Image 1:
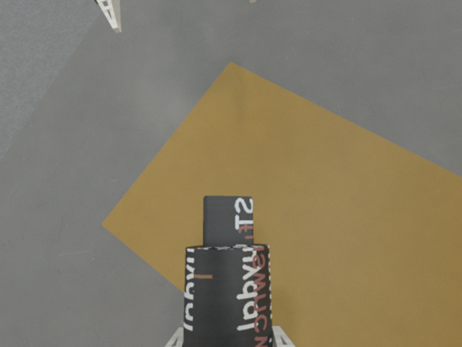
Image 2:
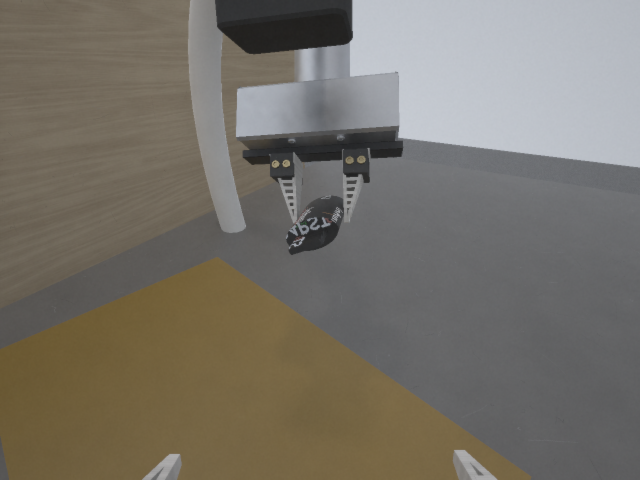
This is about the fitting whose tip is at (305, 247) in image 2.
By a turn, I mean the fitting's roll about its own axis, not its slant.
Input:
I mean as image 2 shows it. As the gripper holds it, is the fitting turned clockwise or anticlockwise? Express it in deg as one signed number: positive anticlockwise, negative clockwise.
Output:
18
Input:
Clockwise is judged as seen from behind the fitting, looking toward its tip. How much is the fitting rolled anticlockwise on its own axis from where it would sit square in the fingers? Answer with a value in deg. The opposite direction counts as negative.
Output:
-18
